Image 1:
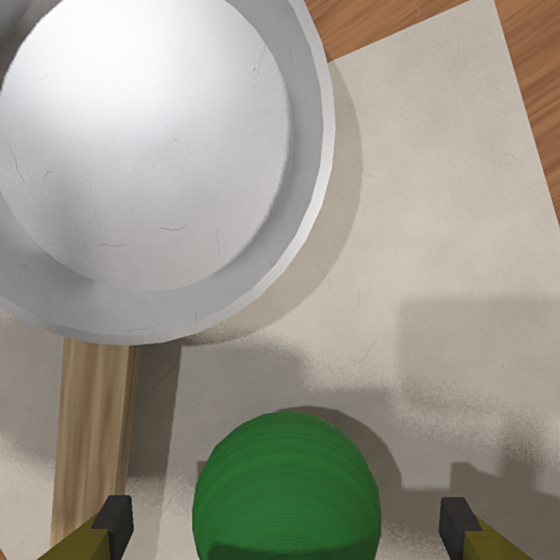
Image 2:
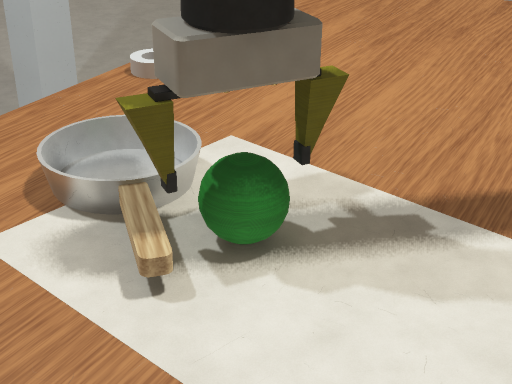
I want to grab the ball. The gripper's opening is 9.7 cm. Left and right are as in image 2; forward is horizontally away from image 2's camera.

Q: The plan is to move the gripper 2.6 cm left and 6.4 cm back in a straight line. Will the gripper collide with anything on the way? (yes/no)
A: yes
